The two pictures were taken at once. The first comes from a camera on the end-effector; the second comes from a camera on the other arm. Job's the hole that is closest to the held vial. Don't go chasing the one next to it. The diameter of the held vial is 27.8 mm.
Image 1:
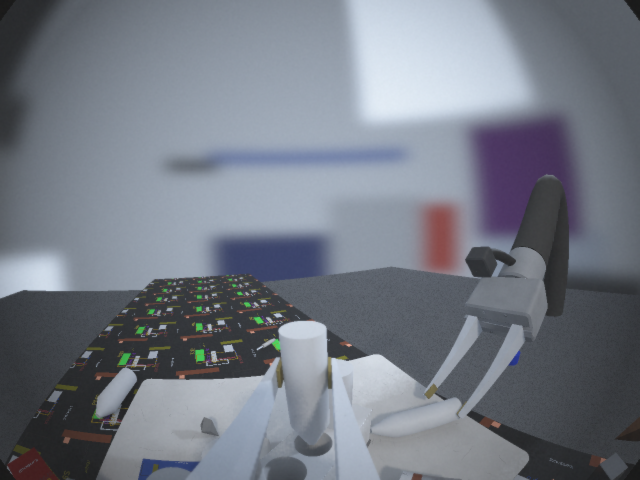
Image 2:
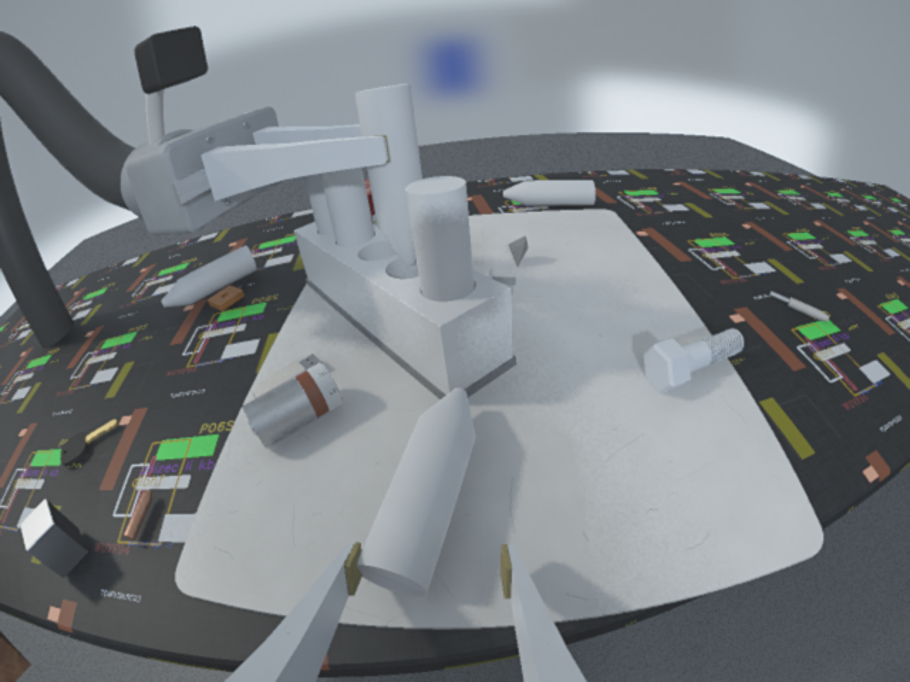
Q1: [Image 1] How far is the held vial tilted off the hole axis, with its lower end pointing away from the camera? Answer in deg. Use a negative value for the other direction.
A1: 0.2

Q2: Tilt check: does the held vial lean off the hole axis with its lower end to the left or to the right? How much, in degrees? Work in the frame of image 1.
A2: 1.0° right

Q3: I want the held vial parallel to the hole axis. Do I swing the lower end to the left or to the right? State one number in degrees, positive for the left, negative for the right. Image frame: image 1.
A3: 1.0
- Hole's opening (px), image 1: (313, 442)
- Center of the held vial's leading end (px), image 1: (311, 442)
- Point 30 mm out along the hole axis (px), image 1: (311, 417)
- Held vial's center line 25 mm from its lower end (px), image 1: (309, 421)
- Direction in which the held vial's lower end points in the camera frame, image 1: [0.04, 1.00, 0.03]
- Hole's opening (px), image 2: (410, 266)
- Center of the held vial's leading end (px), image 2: (409, 262)
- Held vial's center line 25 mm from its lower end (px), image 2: (402, 222)
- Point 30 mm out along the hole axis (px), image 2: (402, 218)
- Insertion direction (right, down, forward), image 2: [0.10, 0.79, 0.61]
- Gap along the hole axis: 2 mm
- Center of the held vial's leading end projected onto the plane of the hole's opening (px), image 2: (409, 265)
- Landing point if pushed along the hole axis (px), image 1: (311, 443)
